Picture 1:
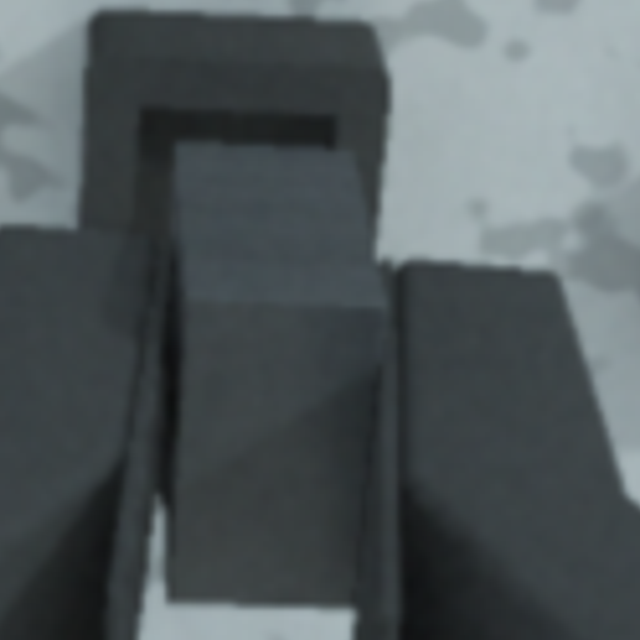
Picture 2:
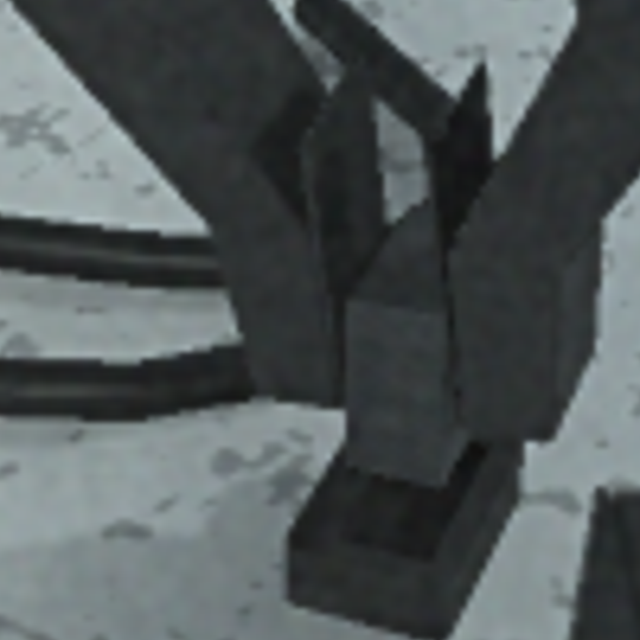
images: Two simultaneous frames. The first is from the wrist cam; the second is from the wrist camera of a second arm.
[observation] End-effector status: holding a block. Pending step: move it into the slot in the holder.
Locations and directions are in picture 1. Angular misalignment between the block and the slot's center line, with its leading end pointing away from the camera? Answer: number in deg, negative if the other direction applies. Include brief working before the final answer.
Leading end at (253, 288)
20 mm back along its center line: (272, 456)
If it were straight, that would be at (281, 466)
The difference has a component of 10.9 px toward the camera
At about 17.16 px/mm, that's 10.9 / 17.16 = 0.6 mm
Its rear end leans asin(0.6 / 20) = 2° that way, so its leading end points away from the camera
So: 2
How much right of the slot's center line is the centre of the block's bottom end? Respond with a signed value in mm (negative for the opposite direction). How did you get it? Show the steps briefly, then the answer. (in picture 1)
Leading end at (253, 288), slot at (228, 261)
Gap along the axis ≈ 7.1 mm
Pushed straight in, it lands at (245, 235)
Its miss has a component of 20.4 px right
Scale that way ≈ 16.62 px/mm
Offset = 20.4 / 16.62 = 1.2 mm
So: 1.2
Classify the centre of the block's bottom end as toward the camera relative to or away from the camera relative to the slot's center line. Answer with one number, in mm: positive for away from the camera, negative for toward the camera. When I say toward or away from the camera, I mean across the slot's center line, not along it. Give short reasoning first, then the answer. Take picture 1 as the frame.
Picture 1: leading end at (253, 288), slot at (228, 261)
Picture 2: leading end at (423, 427), slot at (407, 488)
Let g be the gap along the axis, d the offset away from picture 1's camera, and s the offset to the right in picture 1
s ≈ 1.2 mm
In picture 1 it looks 1.8 mm out along the axis: 0.44 g + 0.9 d - 0.01 s = 1.8
In picture 2 it looks 6.3 mm out along the axis: 0.75 g - 0.65 d - 0.08 s = 6.3
Solving: g = 7.2 mm, d = -1.5 mm
So: -1.5
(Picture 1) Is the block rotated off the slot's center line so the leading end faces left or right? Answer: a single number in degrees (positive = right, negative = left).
1
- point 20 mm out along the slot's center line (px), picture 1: (251, 426)
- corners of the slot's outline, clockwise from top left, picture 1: (139, 106), (339, 115), (311, 406), (122, 401)
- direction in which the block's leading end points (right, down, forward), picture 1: [-0.08, -0.43, 0.90]
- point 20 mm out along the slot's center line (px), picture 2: (412, 333)
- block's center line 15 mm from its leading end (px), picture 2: (426, 305)
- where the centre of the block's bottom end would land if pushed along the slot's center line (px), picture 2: (421, 480)
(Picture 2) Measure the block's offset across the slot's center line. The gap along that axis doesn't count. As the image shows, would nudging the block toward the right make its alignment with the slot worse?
Yes
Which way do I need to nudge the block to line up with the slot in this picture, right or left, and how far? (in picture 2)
Left, 1.4 mm
